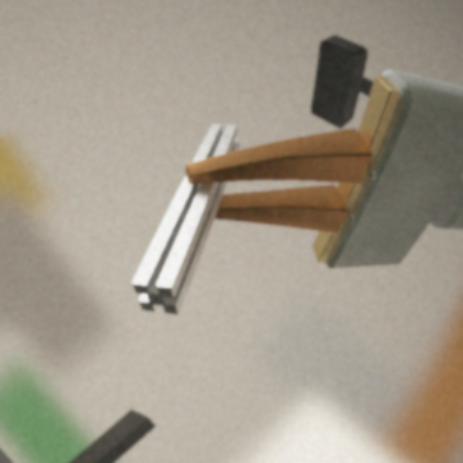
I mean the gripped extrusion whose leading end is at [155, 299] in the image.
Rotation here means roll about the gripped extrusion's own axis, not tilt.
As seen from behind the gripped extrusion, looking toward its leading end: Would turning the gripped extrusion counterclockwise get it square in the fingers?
yes
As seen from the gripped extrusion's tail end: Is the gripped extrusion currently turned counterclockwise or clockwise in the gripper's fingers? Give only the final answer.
clockwise
